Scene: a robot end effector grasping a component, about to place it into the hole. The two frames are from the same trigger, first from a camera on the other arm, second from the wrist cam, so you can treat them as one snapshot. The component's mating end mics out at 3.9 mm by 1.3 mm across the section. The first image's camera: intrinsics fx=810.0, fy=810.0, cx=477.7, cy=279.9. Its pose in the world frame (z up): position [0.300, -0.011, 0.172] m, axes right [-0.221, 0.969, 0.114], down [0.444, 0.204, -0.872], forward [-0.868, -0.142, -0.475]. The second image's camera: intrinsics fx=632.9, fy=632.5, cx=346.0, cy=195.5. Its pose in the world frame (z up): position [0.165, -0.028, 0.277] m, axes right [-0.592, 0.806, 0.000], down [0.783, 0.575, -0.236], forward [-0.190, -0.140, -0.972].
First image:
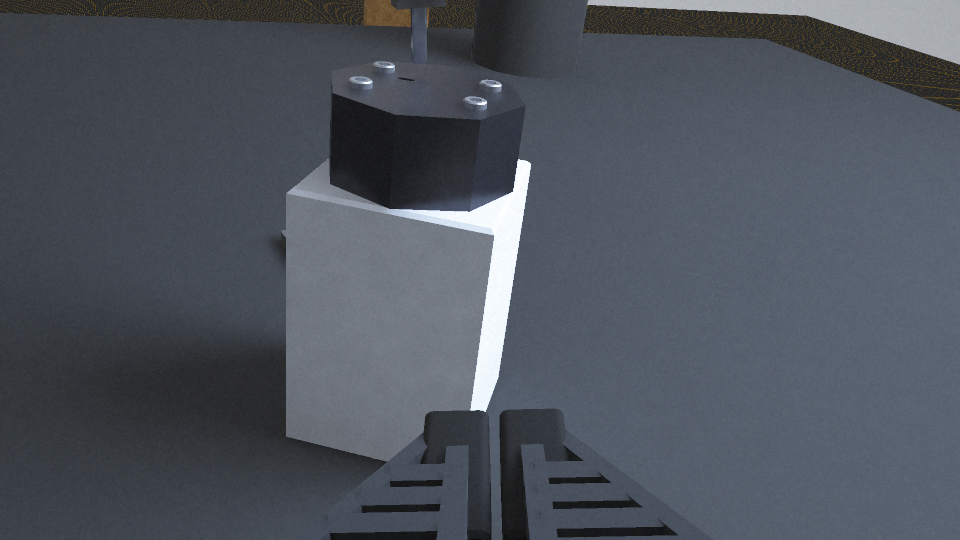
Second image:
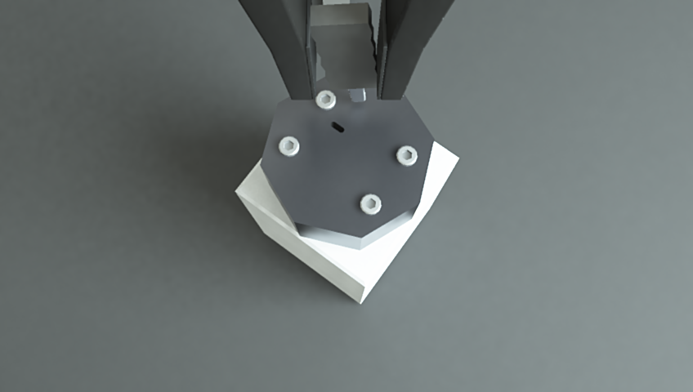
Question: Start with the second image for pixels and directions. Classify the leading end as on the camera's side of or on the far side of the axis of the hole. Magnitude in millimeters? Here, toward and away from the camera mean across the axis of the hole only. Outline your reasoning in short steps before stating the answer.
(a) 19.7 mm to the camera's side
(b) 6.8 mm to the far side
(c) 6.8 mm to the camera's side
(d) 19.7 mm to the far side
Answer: The second image: leading end at (358, 100), hole at (337, 127)
The first image: leading end at (419, 63), hole at (405, 79)
Let g be the gap along the axis, d the offset away from the second image's camera, and s the offset to the right in the second image
s ≈ 5.5 mm
In the second image it looks 6.8 mm out along the axis: 0.34 g + 0.94 d - 0.05 s = 6.8
In the first image it looks 4.0 mm out along the axis: 0.97 g + 0.24 d + 0.09 s = 4.0
Solving: g = 1.9 mm, d = 6.8 mm
So: b
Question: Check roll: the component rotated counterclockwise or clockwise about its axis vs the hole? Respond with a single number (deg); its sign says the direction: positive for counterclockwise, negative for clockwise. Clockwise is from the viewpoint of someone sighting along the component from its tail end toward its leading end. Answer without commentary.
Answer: 36
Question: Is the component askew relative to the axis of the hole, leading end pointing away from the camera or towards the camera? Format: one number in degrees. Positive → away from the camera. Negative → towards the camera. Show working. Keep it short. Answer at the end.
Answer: Leading end at (358, 100)
30 mm back along its center line: (347, 49)
If it were straight, that would be at (361, 46)
The difference has a component of 2.6 px towards the camera
At about 4.28 px/mm, that's 2.6 / 4.28 = 0.6 mm
Its tail end leans asin(0.6 / 30) = 1° that way, so its leading end points away from the camera
So: 1
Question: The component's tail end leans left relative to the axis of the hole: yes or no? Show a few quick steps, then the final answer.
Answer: Leading end at (358, 100)
30 mm back along its center line: (347, 49)
If it were straight, that would be at (361, 46)
The difference has a component of 14.2 px left
At about 4.68 px/mm, that's 14.2 / 4.68 = 3.0 mm
Its tail end leans asin(3.0 / 30) = 6° that way, so its leading end points right
So: Yes
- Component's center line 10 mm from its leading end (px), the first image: (418, 20)
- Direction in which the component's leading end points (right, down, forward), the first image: [-0.03, 0.85, 0.53]
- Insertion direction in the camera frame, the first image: [-0.11, 0.87, 0.48]
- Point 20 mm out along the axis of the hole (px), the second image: (336, 97)
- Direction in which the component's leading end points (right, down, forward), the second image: [0.10, 0.22, 0.97]
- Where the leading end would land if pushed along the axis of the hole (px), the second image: (358, 102)
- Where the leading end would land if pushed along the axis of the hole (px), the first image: (418, 71)
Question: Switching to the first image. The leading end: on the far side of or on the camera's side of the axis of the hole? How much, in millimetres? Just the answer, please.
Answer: Far side, 8.3 mm
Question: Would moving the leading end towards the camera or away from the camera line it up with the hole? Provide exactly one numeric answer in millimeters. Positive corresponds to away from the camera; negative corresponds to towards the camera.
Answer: -8.3
